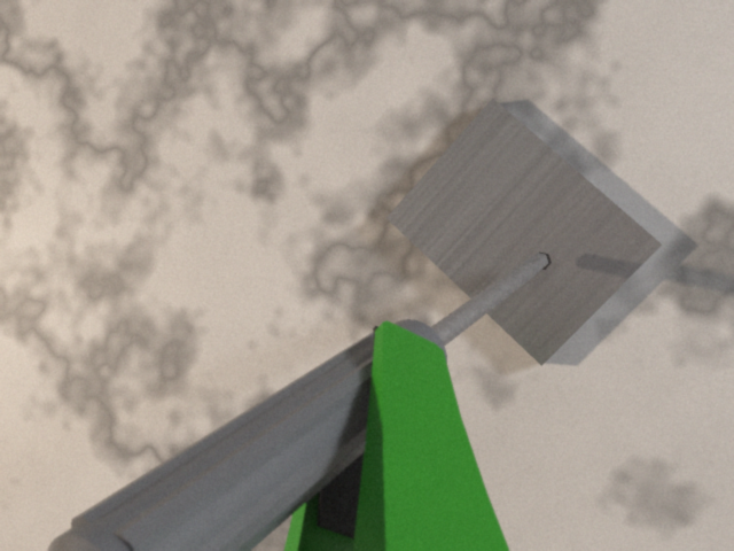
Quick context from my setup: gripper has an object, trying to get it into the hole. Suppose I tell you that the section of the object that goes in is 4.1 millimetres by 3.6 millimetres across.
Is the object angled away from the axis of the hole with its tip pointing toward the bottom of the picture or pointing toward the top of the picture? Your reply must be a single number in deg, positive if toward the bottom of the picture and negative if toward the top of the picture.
-14
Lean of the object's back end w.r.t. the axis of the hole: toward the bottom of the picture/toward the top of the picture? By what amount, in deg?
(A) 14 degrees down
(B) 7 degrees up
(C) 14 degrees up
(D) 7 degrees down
A
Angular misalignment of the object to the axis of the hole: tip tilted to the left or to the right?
Right
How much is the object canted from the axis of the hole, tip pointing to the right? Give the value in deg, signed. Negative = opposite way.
14
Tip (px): [540, 260]
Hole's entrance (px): [542, 261]
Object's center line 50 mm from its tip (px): [457, 322]
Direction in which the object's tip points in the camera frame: [0.50, -0.24, 0.83]
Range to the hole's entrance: 19.1 cm
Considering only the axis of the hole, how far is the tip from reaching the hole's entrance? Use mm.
Unclear from nearly end-on: about 0 to 14 mm. A side view would settle it.
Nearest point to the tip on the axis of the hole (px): [540, 260]
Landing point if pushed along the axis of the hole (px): [542, 260]
